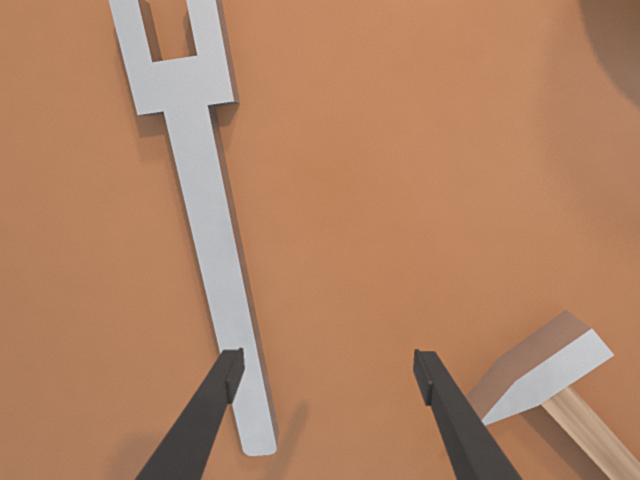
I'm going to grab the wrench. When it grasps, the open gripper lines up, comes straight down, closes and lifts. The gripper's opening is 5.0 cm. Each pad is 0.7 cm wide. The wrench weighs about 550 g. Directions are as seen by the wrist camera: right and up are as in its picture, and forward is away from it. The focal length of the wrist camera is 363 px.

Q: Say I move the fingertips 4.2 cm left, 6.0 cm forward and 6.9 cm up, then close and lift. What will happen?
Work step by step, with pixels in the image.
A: Open fingertips: [181, 167] and [288, 167]
Their height above the table: 1.7 cm
Way in: clear.
Between the pads: nothing. They close 0.5 cm short of it.
Answer: The fingers miss it, and close on air.
